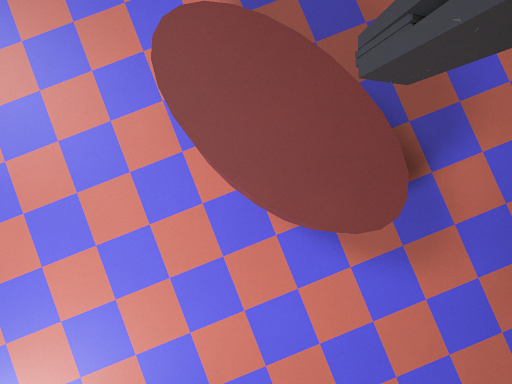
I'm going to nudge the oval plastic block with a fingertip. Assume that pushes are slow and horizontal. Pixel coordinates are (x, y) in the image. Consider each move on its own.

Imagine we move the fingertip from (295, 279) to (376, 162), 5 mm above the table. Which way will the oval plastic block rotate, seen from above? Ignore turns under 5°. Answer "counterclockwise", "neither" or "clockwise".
counterclockwise

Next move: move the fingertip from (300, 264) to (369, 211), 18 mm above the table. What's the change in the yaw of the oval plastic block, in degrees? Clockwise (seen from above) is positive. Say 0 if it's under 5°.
-16

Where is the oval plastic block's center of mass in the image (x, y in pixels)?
(275, 127)
